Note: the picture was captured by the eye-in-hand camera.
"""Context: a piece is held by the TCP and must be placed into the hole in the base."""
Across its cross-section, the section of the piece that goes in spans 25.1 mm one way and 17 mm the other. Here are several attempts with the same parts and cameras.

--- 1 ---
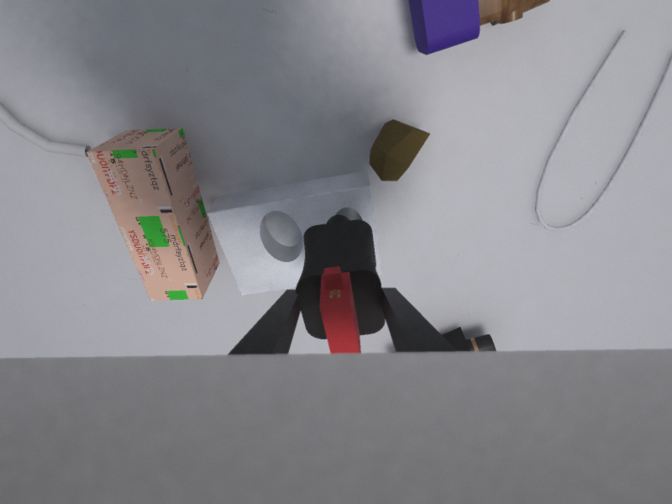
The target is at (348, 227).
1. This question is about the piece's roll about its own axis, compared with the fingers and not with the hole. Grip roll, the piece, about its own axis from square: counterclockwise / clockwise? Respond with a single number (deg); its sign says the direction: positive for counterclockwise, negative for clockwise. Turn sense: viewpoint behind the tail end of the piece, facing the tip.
8
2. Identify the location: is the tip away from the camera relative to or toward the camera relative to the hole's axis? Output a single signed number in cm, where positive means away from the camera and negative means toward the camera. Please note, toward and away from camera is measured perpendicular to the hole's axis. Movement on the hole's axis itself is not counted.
-0.5
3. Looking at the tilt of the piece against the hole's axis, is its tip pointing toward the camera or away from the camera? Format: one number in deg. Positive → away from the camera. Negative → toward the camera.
0
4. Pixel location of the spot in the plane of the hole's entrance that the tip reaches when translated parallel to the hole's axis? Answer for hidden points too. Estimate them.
(340, 219)
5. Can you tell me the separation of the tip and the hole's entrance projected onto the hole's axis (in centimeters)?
1.7

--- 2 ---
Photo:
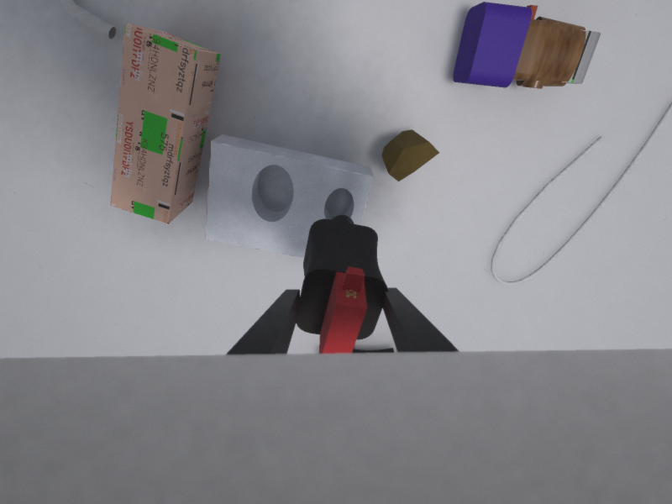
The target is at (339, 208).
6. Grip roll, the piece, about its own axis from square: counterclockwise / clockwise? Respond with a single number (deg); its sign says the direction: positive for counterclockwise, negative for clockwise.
-13
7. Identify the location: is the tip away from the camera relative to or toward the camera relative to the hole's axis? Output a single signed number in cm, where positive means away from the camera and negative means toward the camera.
0.4
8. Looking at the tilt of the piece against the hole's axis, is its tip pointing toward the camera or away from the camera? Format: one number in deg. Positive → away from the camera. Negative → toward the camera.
-6
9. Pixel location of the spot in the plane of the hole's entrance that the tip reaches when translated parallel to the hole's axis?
(339, 214)
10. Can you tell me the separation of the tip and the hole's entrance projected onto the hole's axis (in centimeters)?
3.0

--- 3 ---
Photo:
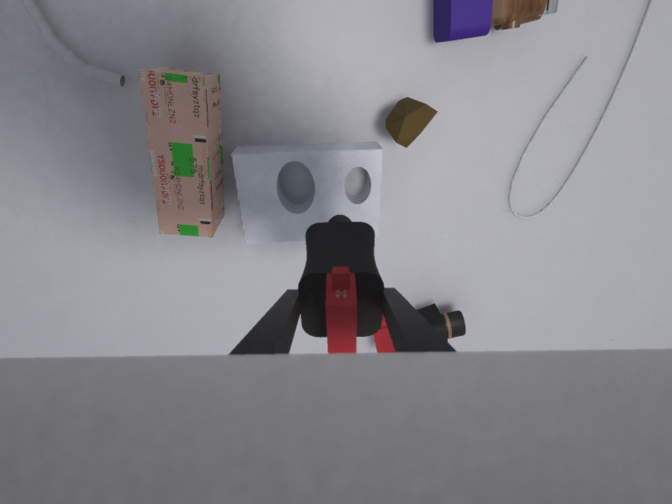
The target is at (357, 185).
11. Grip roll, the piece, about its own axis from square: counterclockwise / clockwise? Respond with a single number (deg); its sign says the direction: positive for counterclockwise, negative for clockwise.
0
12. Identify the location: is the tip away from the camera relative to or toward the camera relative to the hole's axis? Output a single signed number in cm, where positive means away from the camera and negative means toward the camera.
0.5
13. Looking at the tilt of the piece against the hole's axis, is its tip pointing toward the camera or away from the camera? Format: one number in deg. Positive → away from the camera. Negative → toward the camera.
-3
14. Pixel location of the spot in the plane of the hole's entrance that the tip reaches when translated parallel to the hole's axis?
(333, 199)
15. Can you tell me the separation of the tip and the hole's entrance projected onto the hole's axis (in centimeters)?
5.3

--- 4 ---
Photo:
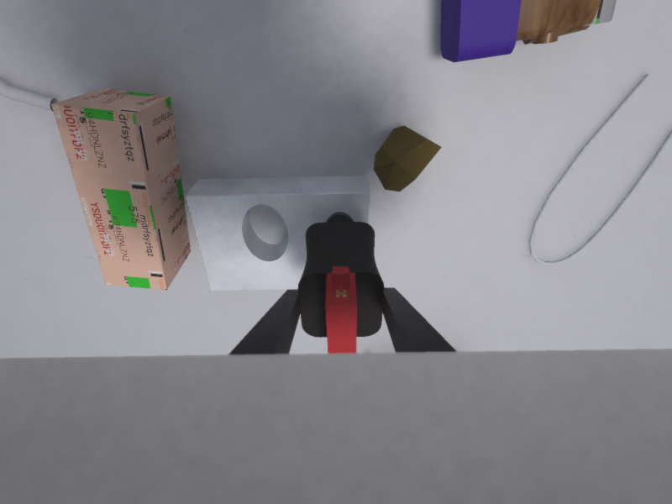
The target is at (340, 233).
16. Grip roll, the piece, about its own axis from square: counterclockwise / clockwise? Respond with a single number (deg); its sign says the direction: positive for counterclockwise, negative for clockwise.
0
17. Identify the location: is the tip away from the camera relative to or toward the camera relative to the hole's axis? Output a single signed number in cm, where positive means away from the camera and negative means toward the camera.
0.0
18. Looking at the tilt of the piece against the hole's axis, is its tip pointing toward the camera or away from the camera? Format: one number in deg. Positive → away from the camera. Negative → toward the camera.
0
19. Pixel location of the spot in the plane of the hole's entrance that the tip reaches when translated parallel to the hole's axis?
(340, 233)
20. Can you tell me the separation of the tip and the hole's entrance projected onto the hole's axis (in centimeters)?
0.1

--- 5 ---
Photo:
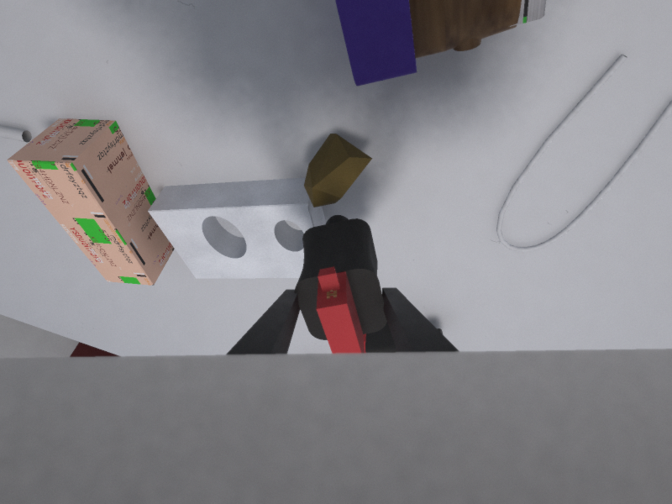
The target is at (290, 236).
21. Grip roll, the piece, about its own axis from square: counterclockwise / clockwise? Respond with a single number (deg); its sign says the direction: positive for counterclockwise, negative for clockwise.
12
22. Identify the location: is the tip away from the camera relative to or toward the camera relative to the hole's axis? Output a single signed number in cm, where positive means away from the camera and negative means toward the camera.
-1.5
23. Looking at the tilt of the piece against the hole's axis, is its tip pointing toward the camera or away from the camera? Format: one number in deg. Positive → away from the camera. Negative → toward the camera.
16
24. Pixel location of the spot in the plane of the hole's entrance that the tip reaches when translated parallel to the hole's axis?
(341, 229)
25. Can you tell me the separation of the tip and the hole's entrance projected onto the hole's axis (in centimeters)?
0.4

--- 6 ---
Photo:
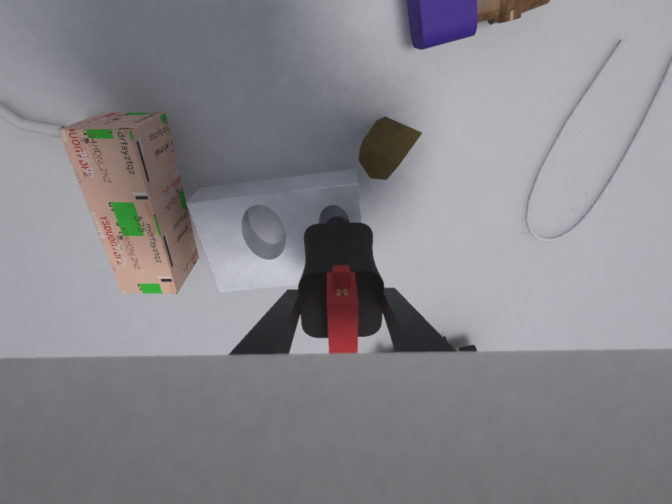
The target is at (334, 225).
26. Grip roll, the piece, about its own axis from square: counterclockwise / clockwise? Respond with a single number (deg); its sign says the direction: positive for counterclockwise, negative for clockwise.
0
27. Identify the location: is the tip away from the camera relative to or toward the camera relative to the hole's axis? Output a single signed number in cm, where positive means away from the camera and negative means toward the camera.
0.1
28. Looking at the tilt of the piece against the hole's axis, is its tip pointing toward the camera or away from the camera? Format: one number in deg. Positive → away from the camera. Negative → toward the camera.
0
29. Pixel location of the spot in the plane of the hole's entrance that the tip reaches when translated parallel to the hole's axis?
(337, 226)
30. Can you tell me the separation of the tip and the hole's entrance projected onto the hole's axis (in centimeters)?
1.0

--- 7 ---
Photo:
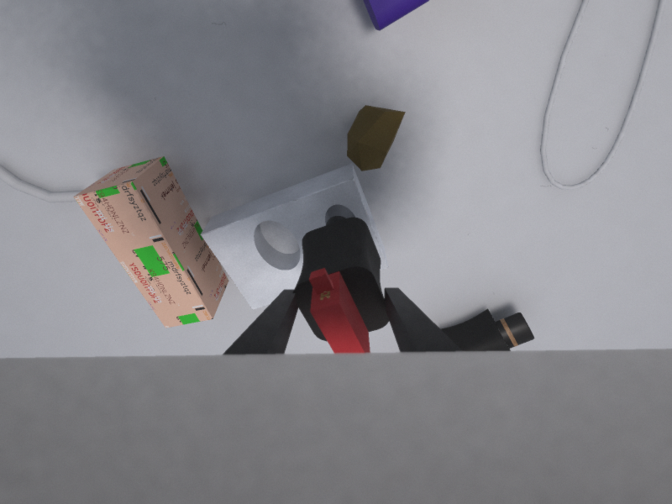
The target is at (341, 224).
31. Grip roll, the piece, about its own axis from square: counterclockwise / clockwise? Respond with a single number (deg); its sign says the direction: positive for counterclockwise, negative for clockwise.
20
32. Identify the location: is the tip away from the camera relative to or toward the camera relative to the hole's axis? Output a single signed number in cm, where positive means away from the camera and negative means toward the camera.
0.0
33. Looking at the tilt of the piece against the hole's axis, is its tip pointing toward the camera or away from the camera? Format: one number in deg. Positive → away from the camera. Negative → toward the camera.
0
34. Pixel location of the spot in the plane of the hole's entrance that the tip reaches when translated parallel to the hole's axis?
(341, 224)
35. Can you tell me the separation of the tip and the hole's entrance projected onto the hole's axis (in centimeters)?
1.1

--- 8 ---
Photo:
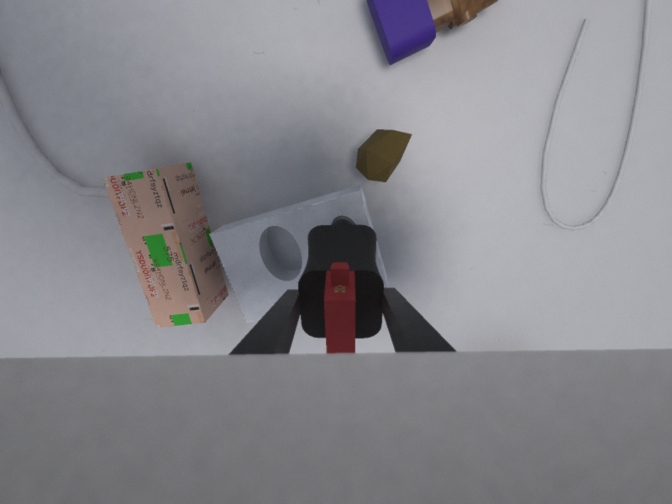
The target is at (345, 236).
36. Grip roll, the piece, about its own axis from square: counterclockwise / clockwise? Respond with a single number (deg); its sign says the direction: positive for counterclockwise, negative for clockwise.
0
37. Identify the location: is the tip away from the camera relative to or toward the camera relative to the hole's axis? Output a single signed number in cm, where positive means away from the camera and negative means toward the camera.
-0.2
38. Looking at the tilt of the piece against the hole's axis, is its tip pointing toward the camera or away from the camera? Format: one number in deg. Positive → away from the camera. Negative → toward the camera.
-10
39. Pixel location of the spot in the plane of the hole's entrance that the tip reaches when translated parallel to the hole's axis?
(344, 232)
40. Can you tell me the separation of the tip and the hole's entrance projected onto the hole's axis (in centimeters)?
1.4
